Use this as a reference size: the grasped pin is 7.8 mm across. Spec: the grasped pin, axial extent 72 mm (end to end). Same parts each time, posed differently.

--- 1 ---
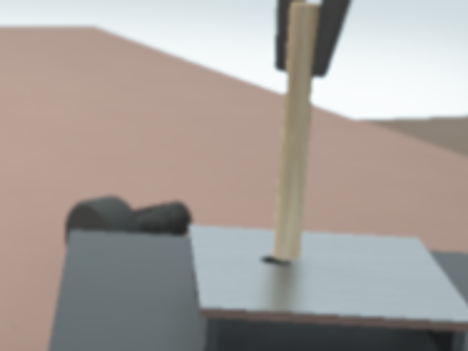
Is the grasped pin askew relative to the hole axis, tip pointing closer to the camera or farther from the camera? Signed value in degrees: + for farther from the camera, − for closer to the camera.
1.4
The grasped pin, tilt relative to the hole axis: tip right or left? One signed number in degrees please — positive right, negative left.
0.9
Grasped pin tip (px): (286, 256)

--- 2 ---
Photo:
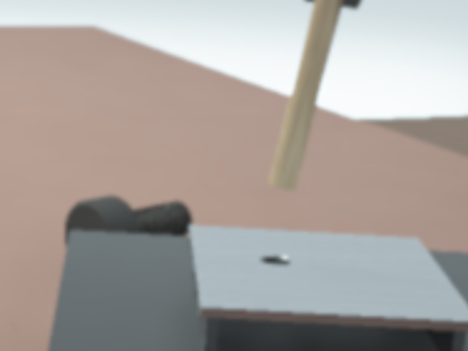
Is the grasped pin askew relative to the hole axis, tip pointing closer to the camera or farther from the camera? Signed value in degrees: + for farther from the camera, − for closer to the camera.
-2.9
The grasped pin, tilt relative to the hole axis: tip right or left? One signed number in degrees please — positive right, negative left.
-8.8
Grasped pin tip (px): (281, 186)

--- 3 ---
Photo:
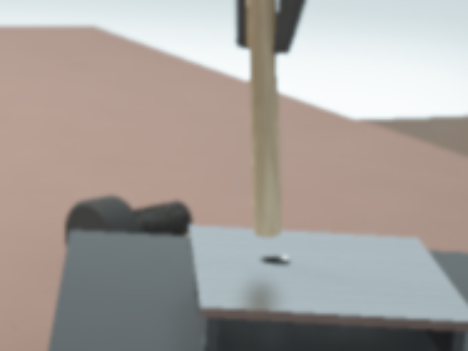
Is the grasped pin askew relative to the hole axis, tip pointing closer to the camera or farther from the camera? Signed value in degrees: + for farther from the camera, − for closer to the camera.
5.0
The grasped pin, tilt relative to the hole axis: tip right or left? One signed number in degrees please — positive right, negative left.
6.2
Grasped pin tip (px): (268, 232)

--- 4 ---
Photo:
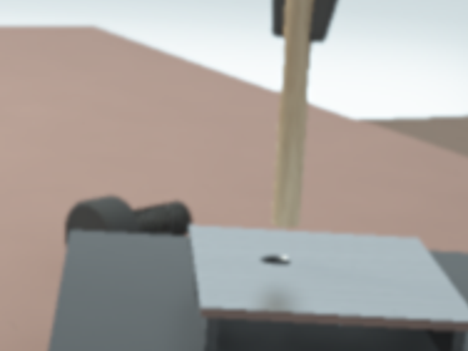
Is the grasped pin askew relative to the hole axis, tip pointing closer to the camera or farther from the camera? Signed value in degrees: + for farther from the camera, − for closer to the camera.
2.2
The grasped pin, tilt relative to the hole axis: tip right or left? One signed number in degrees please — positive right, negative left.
1.4
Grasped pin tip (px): (285, 223)

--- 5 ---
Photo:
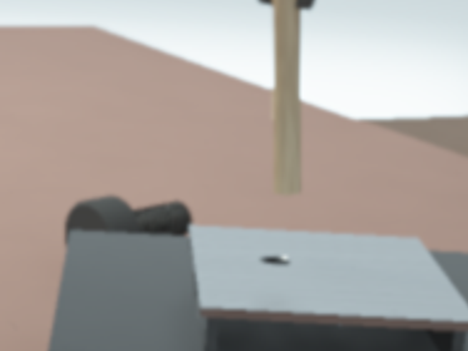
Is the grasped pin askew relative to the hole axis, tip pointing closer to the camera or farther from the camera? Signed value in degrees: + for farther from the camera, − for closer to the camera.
-2.2
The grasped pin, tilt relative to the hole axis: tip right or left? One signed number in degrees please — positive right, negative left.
5.5
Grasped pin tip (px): (287, 192)

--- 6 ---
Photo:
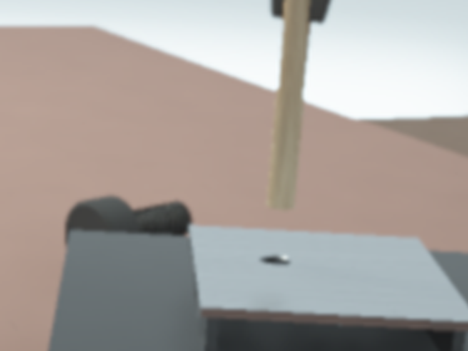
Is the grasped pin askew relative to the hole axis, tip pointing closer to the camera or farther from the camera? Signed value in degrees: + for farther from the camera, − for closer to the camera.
0.0
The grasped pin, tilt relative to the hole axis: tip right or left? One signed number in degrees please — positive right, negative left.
0.0
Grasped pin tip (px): (280, 206)

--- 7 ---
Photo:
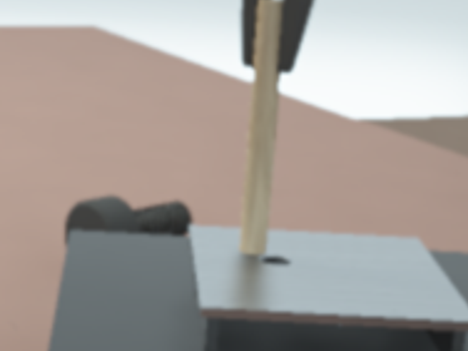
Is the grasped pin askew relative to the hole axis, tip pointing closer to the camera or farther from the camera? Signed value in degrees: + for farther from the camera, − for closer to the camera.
-0.2
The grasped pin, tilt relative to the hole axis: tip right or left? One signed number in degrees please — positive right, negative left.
0.2
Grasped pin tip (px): (252, 250)

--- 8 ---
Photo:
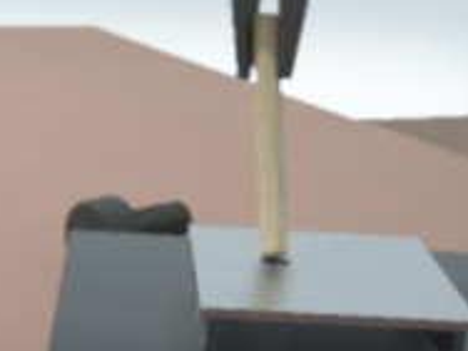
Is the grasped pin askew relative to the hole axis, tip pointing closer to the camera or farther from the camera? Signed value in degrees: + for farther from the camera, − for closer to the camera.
-28.5
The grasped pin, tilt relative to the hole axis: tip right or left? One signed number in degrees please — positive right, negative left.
7.0
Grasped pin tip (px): (274, 254)
